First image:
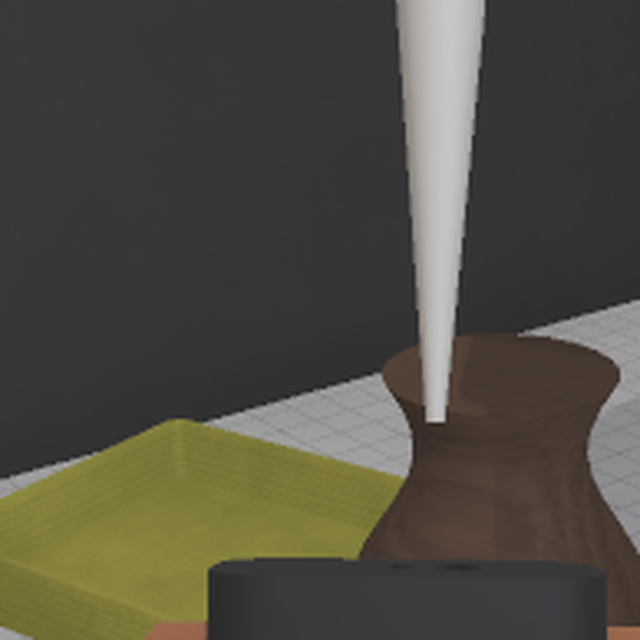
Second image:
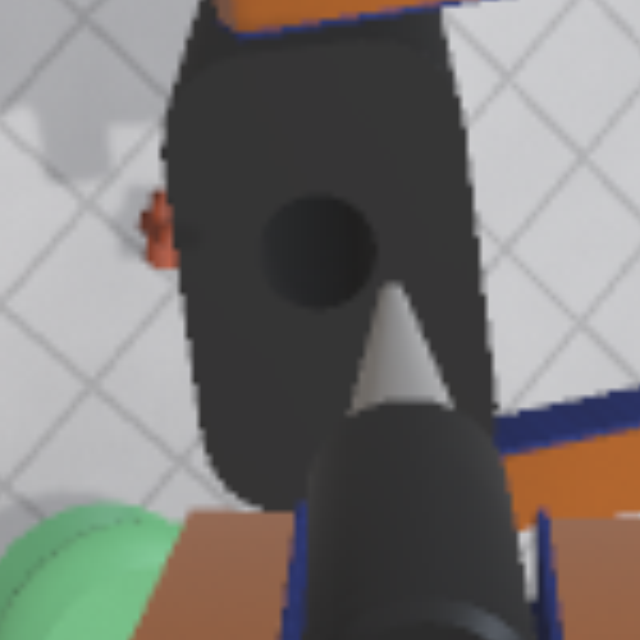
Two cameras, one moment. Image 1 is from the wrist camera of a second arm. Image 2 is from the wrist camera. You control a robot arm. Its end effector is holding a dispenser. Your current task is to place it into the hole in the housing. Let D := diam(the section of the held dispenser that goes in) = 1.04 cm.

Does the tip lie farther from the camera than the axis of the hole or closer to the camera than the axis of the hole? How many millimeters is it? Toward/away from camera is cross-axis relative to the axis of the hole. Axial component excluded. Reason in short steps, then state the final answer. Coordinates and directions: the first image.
The first image: tip at (435, 422), hole at (434, 567)
The second image: tip at (392, 295), hole at (317, 252)
Let g be the gap along the axis, d the offset away from the first image's camera, and s the offset to the right in the first image
s ≈ -0.1 mm
In the first image it looks 16.0 mm out along the axis: 1.0 g + 0.07 d = 16.0
In the second image it looks 6.5 mm across the axis (right is positive): -0.99 d - 0.12 s = 6.5
Solving: g = 16.5 mm, d = -6.6 mm
Answer: Closer, 6.6 mm
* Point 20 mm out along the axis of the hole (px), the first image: (436, 394)
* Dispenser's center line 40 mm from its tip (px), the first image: (440, 64)
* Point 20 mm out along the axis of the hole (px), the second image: (316, 312)
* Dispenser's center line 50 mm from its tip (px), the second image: (407, 492)
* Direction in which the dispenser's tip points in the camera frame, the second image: [-0.06, -0.22, 0.97]
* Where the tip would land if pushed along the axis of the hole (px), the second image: (388, 246)
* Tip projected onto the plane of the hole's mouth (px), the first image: (433, 571)

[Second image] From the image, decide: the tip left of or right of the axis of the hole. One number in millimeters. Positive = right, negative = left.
6.5

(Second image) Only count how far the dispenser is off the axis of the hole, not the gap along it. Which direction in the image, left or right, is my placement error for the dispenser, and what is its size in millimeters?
Right, 6.5 mm
